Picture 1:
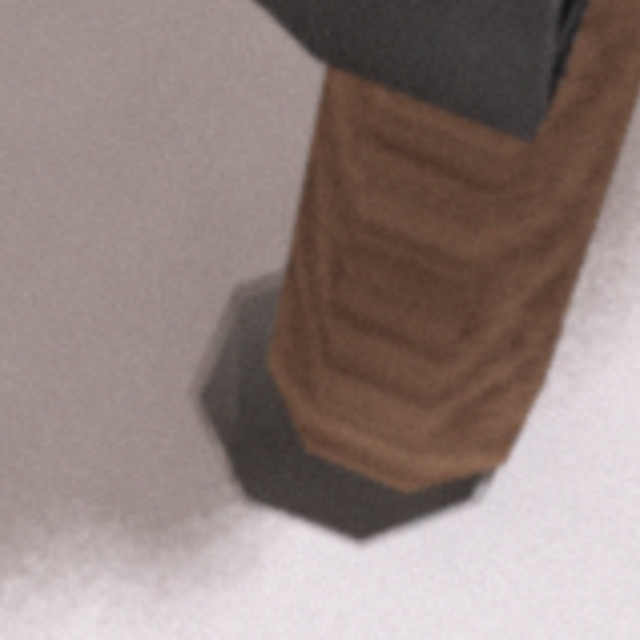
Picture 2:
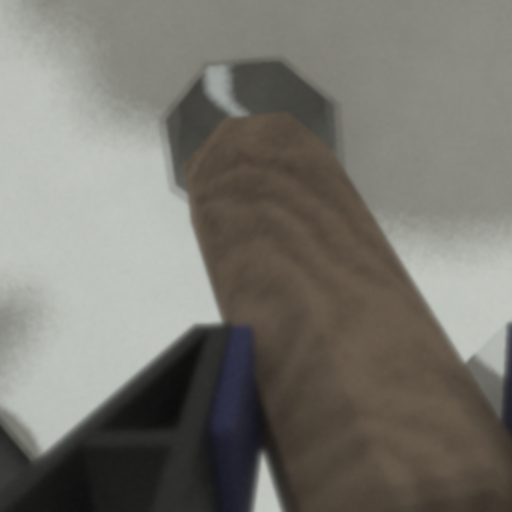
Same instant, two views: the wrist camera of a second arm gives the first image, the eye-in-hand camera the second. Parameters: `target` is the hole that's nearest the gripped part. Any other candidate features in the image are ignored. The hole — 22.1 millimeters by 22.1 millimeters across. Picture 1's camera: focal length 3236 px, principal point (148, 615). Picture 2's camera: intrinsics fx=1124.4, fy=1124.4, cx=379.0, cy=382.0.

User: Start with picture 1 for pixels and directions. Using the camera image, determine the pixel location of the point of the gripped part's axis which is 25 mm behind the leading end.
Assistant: (459, 171)
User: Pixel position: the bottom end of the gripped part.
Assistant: (403, 383)
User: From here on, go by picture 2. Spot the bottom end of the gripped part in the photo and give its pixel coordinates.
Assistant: (259, 181)
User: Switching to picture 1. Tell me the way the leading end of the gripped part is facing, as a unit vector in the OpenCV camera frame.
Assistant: [-0.08, 0.51, 0.86]
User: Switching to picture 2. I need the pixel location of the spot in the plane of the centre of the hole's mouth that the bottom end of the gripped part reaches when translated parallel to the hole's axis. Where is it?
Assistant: (258, 171)
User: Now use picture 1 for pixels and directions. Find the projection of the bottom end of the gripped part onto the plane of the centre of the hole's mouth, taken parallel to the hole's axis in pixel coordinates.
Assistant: (399, 405)
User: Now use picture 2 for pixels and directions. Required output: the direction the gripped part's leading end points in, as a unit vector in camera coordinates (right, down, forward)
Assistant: [-0.27, -0.54, 0.80]
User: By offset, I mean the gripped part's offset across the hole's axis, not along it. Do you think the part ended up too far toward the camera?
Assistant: No
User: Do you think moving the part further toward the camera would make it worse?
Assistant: No
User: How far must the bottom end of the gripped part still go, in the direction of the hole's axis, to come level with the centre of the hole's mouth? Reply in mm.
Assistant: 3.6 mm
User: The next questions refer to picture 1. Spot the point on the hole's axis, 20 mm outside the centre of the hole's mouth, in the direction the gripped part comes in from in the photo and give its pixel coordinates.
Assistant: (375, 260)
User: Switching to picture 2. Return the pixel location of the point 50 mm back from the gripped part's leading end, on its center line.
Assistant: (354, 388)
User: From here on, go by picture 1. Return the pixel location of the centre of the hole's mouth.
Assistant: (357, 392)
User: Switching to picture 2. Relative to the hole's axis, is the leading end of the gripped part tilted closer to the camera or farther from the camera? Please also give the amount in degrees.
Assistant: closer, 1 degree
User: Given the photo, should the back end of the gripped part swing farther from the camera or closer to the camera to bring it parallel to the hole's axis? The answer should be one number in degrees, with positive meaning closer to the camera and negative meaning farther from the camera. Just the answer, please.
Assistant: +1
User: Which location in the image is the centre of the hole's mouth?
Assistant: (254, 148)
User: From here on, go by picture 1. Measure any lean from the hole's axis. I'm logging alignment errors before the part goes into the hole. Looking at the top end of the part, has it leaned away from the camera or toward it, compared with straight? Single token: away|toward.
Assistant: away
